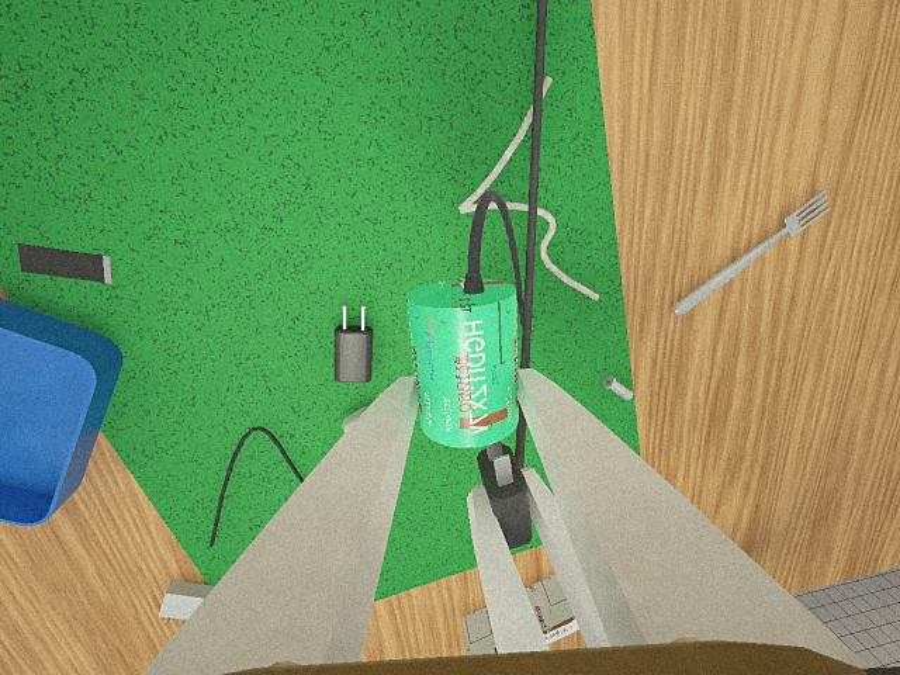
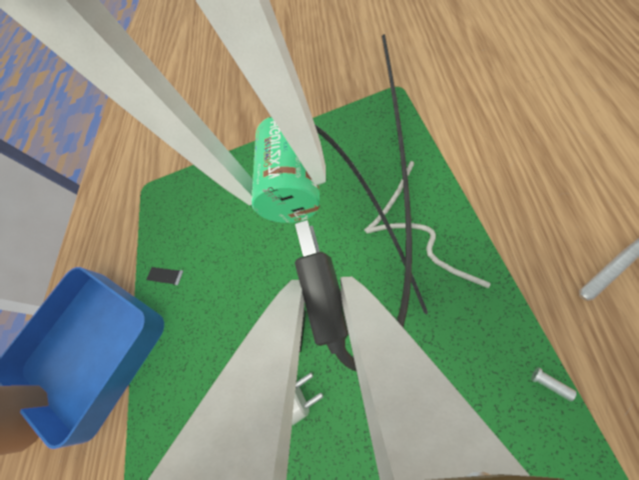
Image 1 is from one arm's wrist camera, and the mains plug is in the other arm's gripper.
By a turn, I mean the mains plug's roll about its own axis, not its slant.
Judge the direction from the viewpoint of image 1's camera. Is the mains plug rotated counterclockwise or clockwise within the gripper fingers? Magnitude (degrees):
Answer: clockwise, 10°
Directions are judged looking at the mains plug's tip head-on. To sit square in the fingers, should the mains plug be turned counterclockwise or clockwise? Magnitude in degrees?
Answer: counterclockwise, 10°
